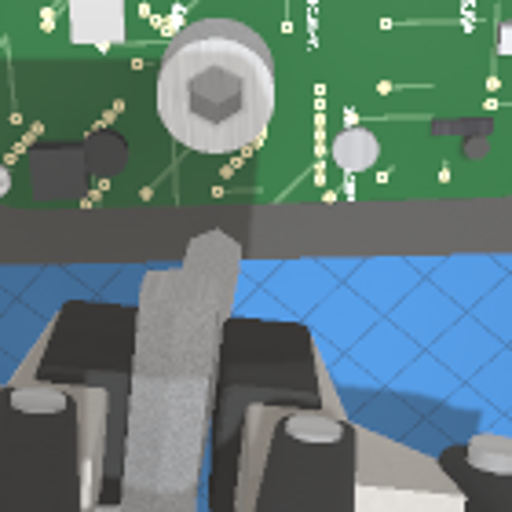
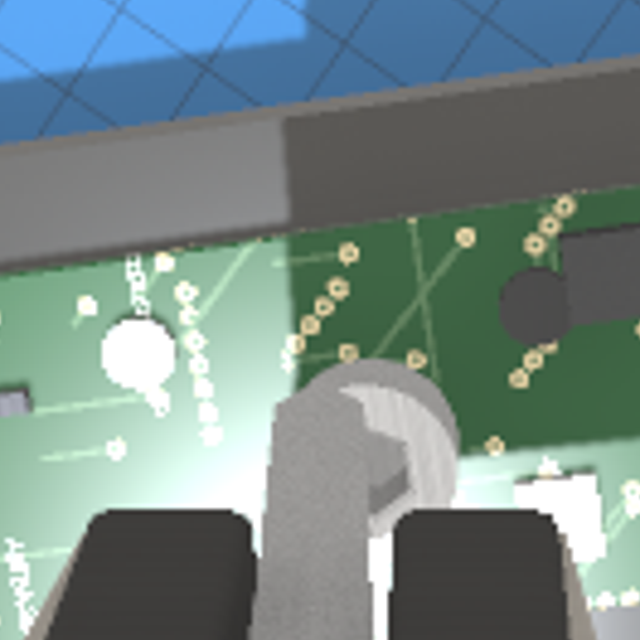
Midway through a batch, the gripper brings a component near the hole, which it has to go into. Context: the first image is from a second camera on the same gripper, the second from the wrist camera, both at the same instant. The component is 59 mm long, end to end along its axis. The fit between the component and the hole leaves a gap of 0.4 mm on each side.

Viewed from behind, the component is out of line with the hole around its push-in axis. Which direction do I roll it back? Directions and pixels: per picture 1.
Counterclockwise
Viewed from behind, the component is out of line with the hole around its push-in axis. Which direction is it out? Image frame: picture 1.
Clockwise
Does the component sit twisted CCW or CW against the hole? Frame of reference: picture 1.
It sits twisted 8.0° CW.
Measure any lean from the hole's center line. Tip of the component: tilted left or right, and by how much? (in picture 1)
Right by 3.7°
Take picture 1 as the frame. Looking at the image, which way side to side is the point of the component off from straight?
Right
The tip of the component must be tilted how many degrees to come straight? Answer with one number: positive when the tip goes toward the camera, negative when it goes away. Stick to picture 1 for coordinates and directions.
+3.4°
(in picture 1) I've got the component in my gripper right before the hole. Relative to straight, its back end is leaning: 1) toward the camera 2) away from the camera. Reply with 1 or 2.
1
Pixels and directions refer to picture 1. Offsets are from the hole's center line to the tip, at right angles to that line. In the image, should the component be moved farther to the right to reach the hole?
No
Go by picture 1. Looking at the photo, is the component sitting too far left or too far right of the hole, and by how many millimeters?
Too far right, 1 mm
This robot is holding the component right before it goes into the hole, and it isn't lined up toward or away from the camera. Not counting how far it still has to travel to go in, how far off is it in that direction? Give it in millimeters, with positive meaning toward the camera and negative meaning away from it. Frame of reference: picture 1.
-12 mm
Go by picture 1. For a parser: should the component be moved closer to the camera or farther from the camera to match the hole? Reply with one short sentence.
It should be moved closer to the camera.
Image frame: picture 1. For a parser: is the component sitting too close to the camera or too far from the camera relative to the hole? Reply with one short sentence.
It is too far from the camera.
